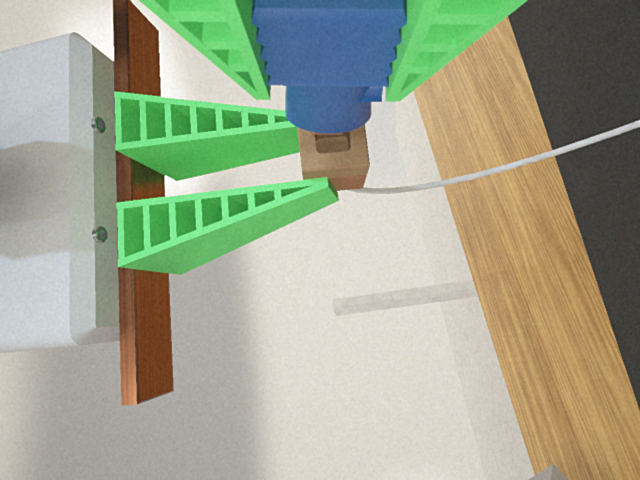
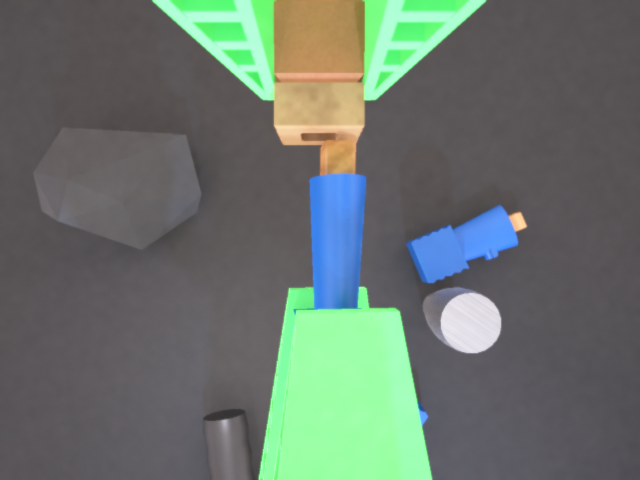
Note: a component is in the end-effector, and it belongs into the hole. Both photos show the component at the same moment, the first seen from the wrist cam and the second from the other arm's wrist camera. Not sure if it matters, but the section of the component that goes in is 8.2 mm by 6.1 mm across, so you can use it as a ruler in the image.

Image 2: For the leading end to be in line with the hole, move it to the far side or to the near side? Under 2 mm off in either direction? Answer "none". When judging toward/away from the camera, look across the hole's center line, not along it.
none

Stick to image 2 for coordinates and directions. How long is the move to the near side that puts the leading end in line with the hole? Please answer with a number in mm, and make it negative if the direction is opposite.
-0.8

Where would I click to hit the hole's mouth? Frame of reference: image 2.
[319, 137]

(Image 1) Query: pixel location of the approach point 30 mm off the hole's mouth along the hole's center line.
[335, 81]

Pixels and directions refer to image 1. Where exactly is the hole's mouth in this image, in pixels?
[332, 139]

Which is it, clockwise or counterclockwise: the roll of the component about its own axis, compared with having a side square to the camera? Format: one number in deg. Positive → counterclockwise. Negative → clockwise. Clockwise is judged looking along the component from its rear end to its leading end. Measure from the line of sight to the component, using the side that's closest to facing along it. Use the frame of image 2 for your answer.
-9

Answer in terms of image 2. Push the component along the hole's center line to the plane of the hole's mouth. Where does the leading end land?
[337, 136]

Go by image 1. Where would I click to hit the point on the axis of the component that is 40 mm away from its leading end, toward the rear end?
[329, 31]

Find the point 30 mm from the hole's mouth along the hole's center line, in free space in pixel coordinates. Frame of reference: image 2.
[319, 285]

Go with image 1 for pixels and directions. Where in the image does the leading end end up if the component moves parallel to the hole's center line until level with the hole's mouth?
[328, 127]

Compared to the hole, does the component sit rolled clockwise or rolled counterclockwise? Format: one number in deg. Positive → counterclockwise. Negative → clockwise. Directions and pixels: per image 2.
-7

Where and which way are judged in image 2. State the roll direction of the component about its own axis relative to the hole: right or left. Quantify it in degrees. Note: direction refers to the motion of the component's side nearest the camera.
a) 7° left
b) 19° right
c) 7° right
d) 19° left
c

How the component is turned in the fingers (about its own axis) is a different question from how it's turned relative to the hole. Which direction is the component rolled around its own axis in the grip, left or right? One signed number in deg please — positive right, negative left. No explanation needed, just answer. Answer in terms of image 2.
0

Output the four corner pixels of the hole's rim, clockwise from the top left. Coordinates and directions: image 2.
[300, 132], [337, 132], [336, 141], [302, 141]

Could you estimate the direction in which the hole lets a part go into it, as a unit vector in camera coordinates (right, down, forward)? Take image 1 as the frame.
[0.01, 0.17, 0.99]

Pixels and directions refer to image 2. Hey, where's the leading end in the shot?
[337, 144]

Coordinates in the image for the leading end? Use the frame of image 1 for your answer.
[328, 124]

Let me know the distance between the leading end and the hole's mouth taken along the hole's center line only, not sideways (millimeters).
1.5 mm

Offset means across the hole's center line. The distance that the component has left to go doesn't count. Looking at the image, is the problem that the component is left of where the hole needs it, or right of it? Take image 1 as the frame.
It's left of it.

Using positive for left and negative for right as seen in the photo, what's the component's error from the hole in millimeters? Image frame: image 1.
+1.4 mm
